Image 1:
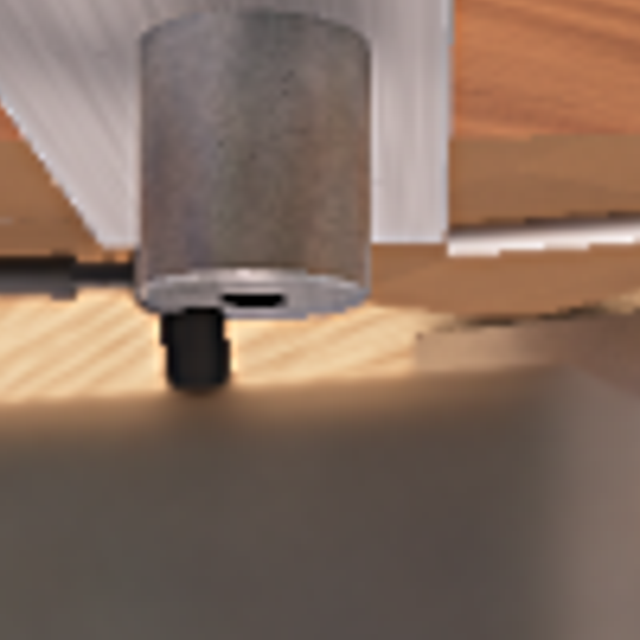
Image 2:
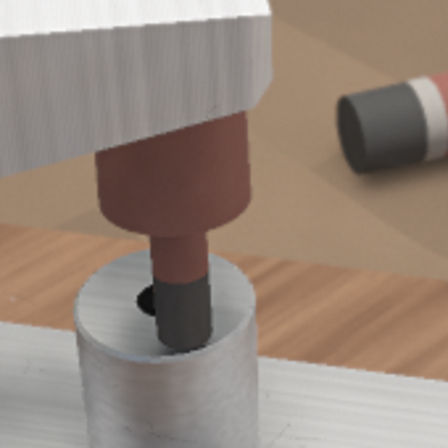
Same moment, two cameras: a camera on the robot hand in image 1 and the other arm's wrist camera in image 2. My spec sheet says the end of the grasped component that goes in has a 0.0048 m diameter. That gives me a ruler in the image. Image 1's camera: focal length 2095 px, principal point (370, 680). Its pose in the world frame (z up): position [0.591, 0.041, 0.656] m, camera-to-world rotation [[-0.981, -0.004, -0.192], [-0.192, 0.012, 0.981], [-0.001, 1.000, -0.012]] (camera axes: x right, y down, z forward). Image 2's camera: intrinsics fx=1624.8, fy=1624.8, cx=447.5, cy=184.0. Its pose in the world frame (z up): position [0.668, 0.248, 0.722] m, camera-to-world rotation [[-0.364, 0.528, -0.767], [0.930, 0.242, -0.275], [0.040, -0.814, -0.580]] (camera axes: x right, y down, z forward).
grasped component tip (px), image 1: (192, 314)
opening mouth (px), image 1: (253, 300)
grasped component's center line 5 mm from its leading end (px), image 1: (199, 383)
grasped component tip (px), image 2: (185, 334)
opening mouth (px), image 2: (164, 299)
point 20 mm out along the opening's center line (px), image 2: (150, 113)
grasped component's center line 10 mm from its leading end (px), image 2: (178, 236)
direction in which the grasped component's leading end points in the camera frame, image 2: [-0.02, 0.87, 0.49]
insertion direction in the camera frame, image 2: [-0.04, 0.81, 0.58]
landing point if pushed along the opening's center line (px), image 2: (185, 337)
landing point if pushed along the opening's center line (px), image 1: (192, 309)
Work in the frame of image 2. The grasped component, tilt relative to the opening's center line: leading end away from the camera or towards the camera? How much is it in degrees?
6 degrees towards
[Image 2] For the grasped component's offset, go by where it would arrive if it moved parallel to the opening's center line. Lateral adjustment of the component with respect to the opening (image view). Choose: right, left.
Left
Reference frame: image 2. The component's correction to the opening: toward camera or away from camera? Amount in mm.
Away from camera, 5.5 mm.
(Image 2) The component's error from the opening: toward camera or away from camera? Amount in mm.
Toward camera, 5.5 mm.
